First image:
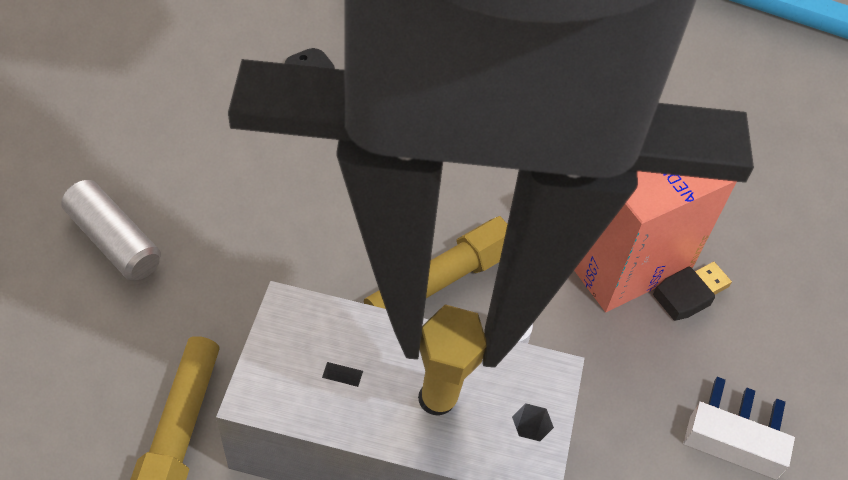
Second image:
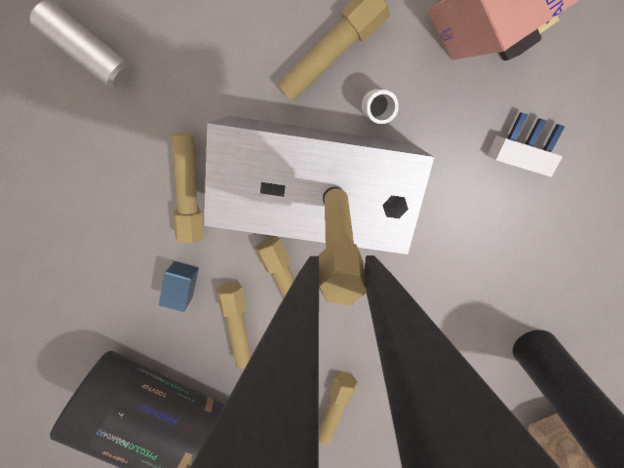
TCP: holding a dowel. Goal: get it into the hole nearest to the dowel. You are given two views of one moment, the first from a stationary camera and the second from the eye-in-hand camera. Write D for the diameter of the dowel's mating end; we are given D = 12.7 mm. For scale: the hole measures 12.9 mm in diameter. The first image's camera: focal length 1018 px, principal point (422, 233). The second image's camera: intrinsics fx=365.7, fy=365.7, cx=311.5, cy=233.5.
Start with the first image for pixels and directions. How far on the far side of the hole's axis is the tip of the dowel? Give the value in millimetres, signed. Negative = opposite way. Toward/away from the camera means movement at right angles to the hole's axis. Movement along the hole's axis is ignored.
0

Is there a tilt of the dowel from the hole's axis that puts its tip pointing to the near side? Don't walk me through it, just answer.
No

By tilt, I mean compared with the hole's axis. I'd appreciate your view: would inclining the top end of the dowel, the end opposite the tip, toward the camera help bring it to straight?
No
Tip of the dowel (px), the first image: (440, 393)
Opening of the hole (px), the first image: (436, 398)
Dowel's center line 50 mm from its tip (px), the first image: (449, 353)
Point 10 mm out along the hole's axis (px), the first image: (439, 384)
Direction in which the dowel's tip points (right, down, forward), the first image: [-0.04, 0.38, 0.92]
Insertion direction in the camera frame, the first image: [-0.06, 0.57, 0.82]
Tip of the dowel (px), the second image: (336, 199)
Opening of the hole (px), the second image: (334, 198)
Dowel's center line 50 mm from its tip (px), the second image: (340, 258)
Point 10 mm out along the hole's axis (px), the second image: (335, 204)
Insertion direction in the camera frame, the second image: [0.02, -0.38, 0.92]
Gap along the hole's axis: 3 mm
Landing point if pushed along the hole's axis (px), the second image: (336, 197)
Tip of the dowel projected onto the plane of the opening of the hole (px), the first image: (439, 397)

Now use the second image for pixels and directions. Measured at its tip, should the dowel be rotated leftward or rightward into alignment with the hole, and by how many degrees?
Leftward, 2°
